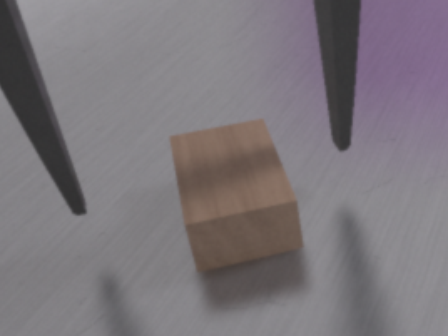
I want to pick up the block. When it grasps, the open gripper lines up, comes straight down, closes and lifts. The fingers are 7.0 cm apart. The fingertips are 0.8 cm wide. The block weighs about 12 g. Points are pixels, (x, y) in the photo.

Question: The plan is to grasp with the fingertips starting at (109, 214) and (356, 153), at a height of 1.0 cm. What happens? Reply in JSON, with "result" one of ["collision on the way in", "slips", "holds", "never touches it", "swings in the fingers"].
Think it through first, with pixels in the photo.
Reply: Way in: clear.
The fingers overlap it by 0.5 cm from their tips.
Width at the pads: 2.8 cm
Once gripped, the pads press on it head-on.
Weight: about 12 g
Center of mass: (232, 188), 0.1 cm horizontally from the middle of where it's gripped
The pads can hold that.
Answer: {"result": "holds"}
